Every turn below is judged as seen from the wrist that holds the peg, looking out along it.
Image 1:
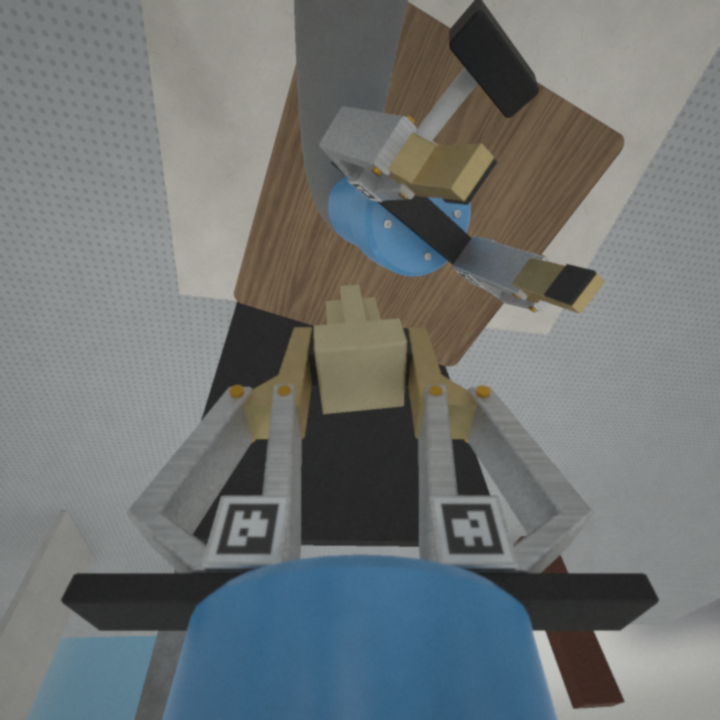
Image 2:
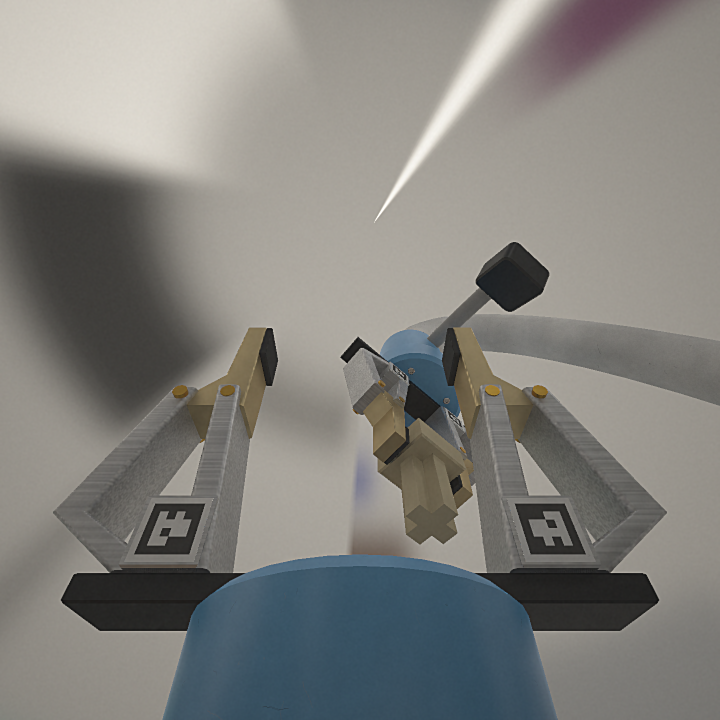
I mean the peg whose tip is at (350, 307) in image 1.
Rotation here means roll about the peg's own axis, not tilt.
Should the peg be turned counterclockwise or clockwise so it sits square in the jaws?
Clockwise
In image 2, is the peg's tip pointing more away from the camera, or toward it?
Toward
